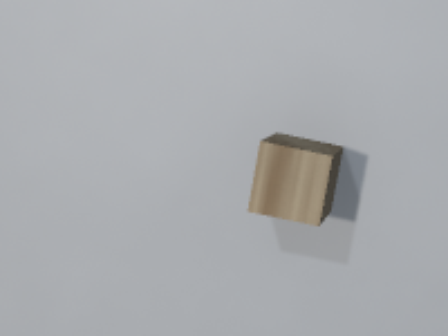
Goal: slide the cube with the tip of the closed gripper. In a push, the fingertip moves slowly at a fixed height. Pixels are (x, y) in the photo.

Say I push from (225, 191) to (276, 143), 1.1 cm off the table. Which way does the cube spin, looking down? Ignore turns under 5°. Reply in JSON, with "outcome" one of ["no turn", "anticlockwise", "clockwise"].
{"outcome": "clockwise"}
